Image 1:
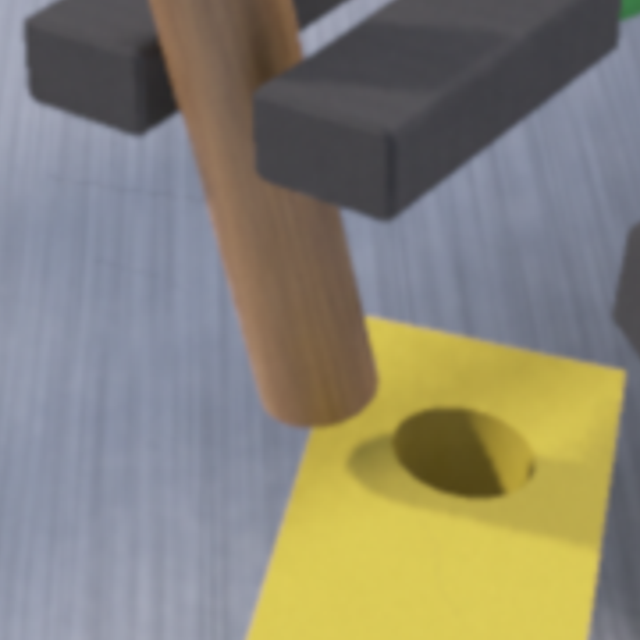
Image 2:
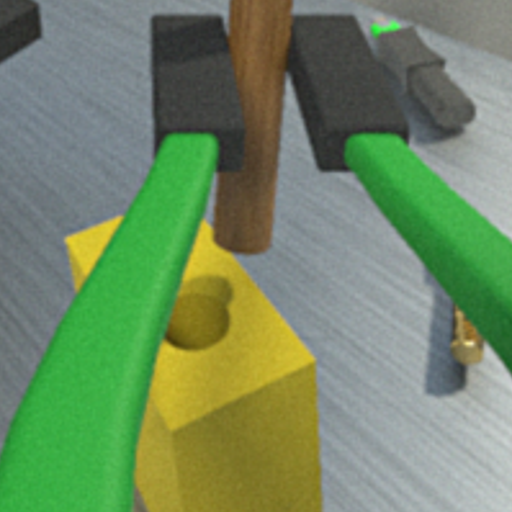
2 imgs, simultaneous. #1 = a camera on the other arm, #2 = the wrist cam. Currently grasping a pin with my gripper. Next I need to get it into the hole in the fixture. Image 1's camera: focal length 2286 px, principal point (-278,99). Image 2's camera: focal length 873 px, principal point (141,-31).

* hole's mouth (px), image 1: (463,451)
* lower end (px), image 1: (319,385)
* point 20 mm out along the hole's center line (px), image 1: (501,246)
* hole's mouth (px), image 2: (193,320)
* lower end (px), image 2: (241,240)
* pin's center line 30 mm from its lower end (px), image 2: (257,51)
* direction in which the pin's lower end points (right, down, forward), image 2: [-0.05, 0.98, 0.19]
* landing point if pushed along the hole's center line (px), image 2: (244,273)
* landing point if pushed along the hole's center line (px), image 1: (309,452)
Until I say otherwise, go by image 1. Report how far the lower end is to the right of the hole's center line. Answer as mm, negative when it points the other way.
-11.4
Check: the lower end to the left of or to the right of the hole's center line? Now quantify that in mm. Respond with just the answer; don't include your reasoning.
left, 11.4 mm
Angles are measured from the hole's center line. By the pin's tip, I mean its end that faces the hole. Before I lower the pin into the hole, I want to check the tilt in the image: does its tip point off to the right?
Yes
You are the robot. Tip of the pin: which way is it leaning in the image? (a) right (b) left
a
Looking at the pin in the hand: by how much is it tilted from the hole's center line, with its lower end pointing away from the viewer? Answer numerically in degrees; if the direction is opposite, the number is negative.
8
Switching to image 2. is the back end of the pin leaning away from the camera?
yes
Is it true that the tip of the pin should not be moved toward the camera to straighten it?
Yes
